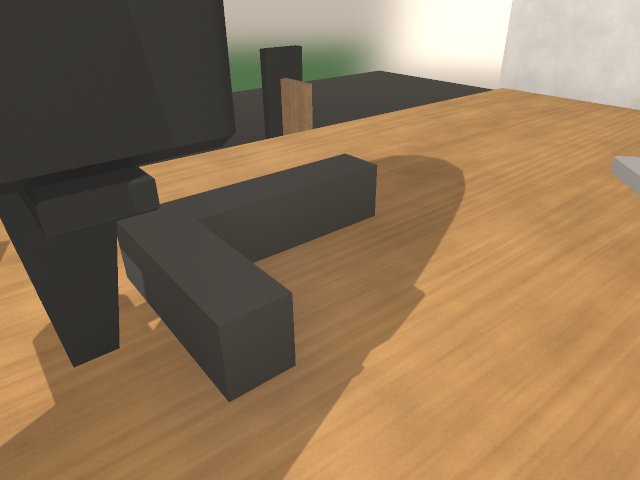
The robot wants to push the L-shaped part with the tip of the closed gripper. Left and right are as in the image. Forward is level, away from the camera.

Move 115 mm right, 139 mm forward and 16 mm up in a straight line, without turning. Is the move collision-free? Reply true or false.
false
